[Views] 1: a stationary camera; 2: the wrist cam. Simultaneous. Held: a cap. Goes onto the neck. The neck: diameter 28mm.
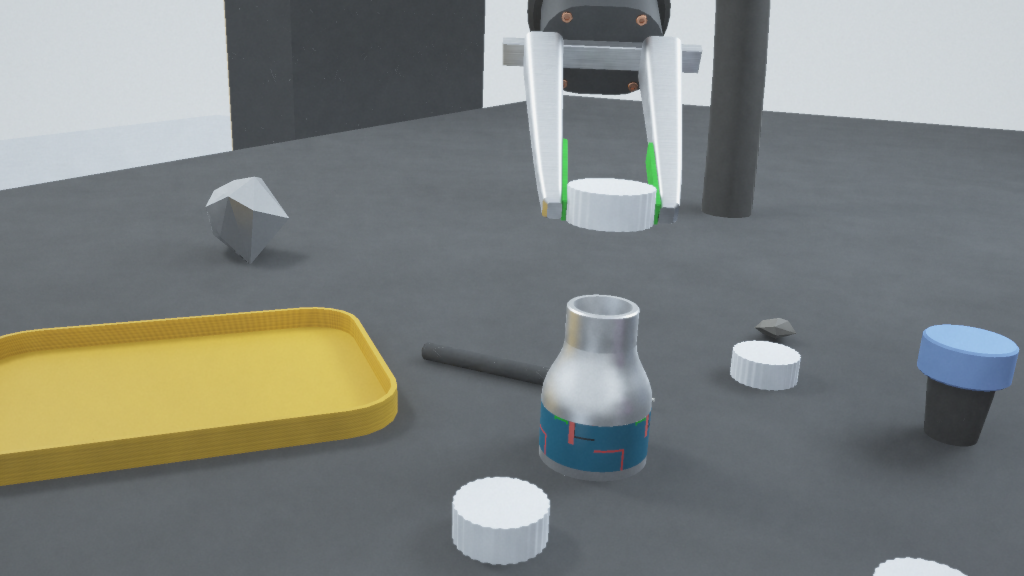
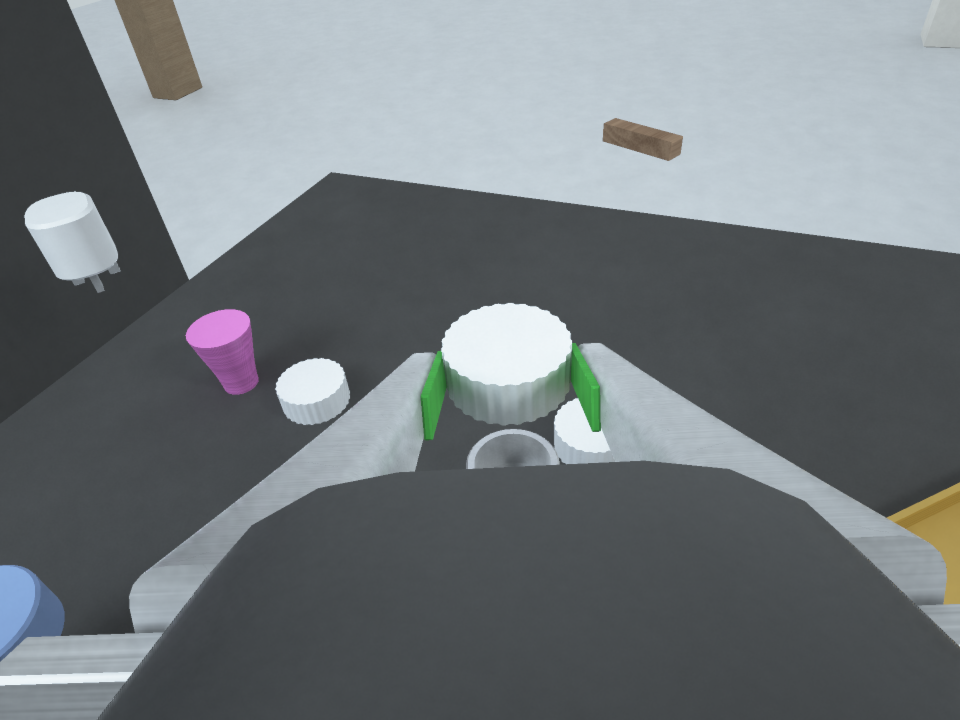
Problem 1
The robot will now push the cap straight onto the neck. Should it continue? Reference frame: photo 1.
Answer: Yes. It's lined up and straight, so push it straight on.
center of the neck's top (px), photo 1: (603, 305)
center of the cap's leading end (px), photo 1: (609, 221)
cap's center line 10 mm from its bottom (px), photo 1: (611, 195)
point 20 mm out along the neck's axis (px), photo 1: (606, 255)
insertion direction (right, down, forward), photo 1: [-0.04, 0.95, 0.30]
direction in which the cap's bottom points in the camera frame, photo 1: [-0.04, 0.95, 0.30]
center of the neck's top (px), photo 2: (512, 462)
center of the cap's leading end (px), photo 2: (508, 380)
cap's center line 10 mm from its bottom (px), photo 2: (506, 351)
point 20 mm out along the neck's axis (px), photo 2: (510, 415)
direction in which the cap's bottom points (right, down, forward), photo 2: [0.07, 0.75, 0.65]
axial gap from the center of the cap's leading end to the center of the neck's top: 0.0333 m
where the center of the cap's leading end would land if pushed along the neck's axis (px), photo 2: (512, 462)
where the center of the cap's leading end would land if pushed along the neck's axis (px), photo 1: (603, 305)
